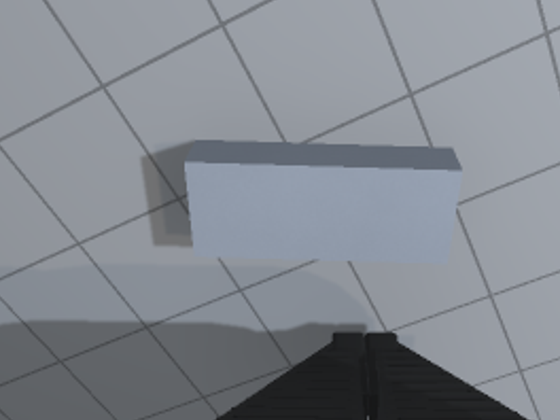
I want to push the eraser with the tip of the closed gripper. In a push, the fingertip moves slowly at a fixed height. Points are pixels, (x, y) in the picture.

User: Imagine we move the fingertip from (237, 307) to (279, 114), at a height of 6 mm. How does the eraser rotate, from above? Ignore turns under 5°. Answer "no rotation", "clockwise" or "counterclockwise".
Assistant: clockwise
